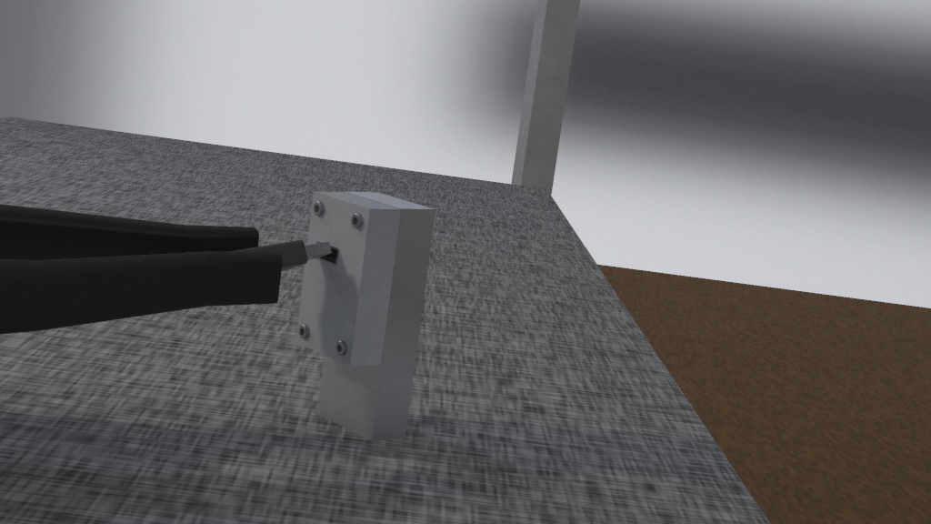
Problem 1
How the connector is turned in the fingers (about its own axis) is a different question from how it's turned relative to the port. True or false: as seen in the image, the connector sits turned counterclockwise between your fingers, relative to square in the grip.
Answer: True

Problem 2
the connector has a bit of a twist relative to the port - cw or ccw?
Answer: ccw

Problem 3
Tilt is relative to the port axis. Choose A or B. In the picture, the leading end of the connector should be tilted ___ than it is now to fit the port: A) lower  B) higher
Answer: A

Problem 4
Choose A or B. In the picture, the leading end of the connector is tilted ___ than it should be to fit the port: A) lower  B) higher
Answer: B

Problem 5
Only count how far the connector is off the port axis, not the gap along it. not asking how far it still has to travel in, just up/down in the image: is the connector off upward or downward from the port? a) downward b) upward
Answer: b

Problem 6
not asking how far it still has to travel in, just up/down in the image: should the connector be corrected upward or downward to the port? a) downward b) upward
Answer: a

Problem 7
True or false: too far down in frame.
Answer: False
